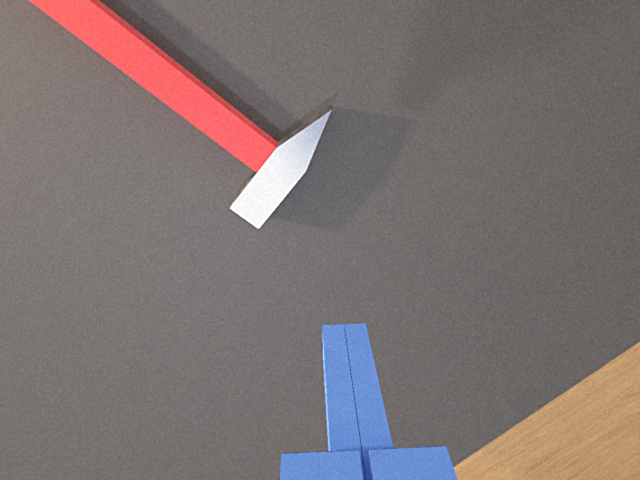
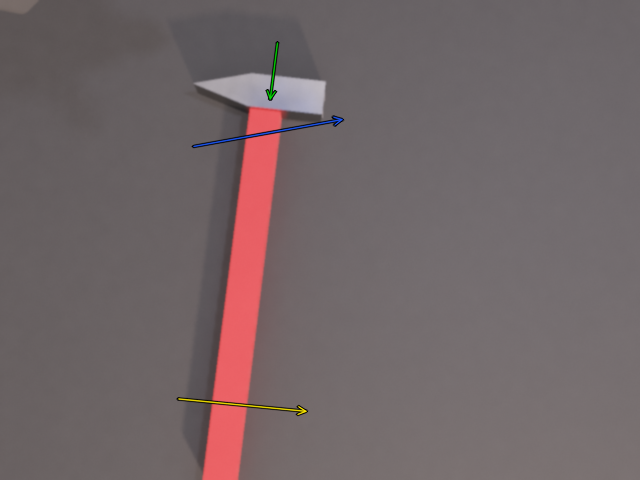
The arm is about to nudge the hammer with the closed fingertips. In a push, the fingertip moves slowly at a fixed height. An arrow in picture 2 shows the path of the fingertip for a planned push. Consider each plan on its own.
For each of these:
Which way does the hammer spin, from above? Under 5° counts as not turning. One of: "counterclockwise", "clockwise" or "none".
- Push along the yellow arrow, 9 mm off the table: counterclockwise
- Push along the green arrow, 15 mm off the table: none
